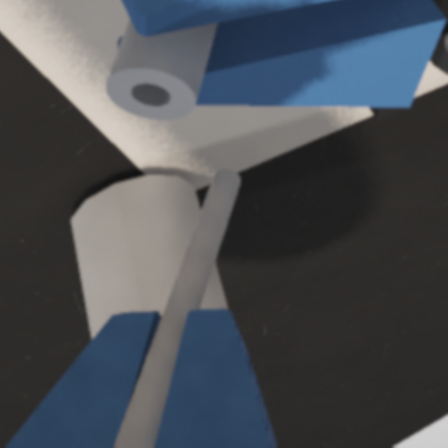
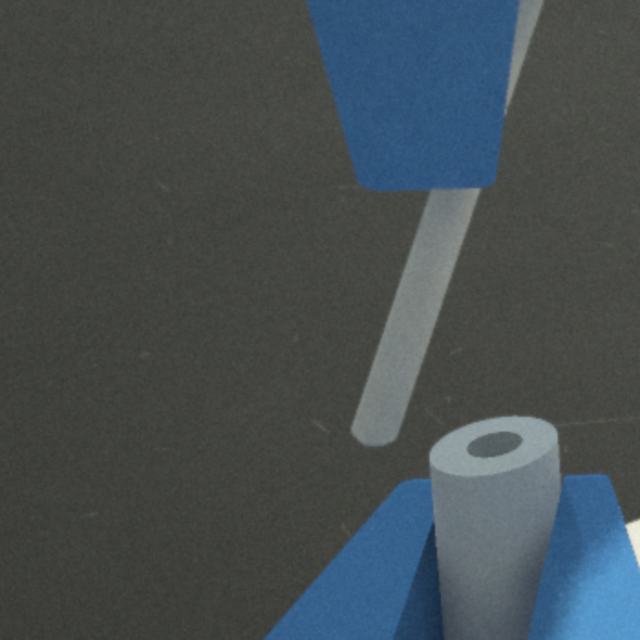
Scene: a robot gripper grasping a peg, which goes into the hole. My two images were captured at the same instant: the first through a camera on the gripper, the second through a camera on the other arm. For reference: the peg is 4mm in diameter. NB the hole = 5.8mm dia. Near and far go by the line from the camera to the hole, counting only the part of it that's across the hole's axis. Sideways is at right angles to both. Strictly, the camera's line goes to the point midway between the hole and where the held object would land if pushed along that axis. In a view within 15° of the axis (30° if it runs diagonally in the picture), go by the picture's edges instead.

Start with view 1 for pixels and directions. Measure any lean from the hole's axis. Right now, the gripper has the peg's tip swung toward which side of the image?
Right
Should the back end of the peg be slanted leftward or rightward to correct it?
It should be slanted rightward.
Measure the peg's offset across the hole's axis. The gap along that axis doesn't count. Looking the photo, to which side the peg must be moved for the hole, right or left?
Left
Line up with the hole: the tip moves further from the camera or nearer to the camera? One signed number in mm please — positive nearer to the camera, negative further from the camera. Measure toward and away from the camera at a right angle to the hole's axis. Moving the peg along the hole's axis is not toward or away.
5.3
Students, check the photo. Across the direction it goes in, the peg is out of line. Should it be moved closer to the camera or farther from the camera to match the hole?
Closer
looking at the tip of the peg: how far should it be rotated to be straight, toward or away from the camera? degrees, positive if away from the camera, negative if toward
-20°
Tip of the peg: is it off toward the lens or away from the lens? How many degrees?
Away from the lens, 20°
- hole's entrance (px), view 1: (151, 95)
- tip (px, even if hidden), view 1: (228, 176)
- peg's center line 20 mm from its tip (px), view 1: (193, 277)
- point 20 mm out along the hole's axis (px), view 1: (111, 220)
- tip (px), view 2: (372, 438)
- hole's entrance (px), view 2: (494, 444)
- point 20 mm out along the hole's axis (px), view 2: (482, 266)
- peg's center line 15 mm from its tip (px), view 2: (422, 289)
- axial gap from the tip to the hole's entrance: 7.7 mm
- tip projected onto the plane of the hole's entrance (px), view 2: (379, 515)
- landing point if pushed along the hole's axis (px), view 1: (238, 132)
